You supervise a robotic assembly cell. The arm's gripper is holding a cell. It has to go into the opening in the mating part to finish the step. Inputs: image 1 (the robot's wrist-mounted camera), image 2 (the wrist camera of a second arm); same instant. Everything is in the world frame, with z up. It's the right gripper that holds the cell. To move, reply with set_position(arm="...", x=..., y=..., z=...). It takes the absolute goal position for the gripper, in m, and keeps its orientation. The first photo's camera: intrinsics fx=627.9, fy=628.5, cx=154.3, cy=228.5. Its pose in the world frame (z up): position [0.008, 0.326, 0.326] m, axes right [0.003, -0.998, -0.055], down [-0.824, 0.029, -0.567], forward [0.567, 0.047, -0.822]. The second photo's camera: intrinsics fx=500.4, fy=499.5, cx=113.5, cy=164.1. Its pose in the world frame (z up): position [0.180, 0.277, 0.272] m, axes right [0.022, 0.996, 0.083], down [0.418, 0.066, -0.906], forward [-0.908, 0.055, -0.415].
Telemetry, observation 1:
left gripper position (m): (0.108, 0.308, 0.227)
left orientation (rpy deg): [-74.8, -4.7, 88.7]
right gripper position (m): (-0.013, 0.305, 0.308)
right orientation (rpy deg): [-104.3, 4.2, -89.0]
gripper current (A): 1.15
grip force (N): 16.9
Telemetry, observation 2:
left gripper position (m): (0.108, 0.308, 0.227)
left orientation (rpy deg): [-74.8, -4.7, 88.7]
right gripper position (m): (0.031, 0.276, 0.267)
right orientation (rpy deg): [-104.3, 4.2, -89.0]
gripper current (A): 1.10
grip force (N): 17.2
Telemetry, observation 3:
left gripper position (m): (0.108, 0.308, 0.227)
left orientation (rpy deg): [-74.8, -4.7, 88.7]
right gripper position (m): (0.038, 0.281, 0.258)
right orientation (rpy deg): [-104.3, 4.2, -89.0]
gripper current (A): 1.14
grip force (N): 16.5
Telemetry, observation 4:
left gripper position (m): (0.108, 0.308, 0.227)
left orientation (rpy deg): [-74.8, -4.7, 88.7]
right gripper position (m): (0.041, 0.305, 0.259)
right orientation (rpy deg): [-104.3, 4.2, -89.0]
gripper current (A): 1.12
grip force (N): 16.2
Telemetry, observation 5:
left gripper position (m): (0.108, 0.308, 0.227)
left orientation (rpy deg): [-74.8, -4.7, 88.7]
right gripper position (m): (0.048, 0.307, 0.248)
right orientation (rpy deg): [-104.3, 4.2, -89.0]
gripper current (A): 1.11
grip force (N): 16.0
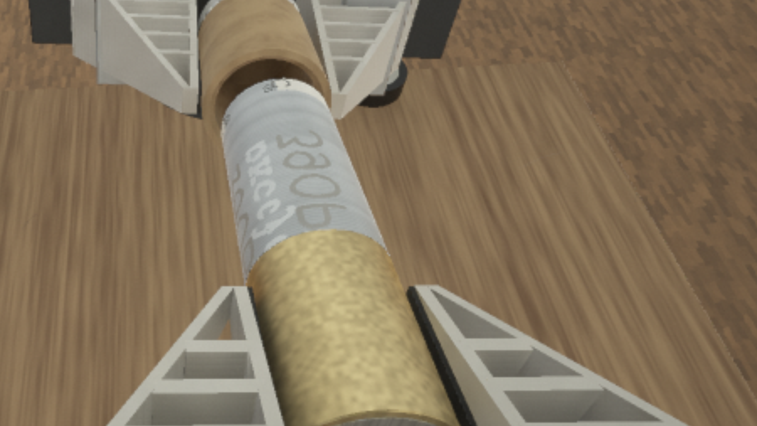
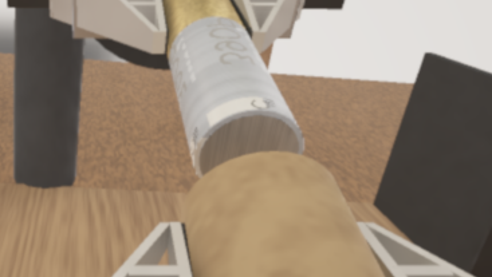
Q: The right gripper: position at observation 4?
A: (0.041, 0.305, 0.259)
